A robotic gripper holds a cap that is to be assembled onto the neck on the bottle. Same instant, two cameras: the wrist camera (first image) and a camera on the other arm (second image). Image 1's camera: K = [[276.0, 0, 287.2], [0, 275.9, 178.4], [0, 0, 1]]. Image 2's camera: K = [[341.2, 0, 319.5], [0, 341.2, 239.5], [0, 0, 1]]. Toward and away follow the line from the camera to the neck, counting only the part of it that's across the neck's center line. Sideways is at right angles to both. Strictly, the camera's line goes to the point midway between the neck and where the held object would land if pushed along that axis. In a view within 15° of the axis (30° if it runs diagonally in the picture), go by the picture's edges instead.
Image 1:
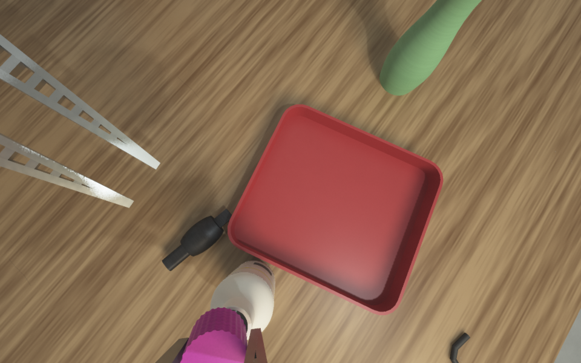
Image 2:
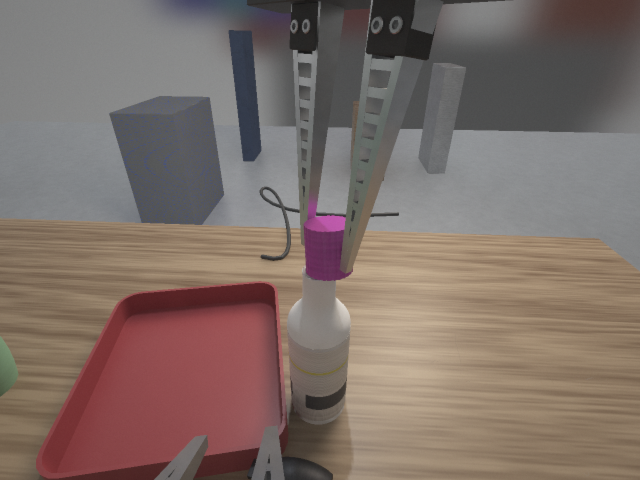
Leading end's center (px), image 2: (329, 269)
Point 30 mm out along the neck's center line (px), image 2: (319, 220)
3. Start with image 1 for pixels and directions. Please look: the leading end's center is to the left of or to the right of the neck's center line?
Left
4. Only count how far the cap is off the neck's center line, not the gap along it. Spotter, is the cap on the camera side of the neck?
No
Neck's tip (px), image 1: (231, 327)
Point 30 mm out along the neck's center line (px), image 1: (217, 355)
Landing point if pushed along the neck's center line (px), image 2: (329, 273)
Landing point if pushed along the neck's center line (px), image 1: (219, 333)
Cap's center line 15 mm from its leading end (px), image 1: (216, 351)
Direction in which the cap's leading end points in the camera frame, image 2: [0.03, 0.93, 0.37]
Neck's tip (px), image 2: (319, 269)
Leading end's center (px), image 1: (218, 335)
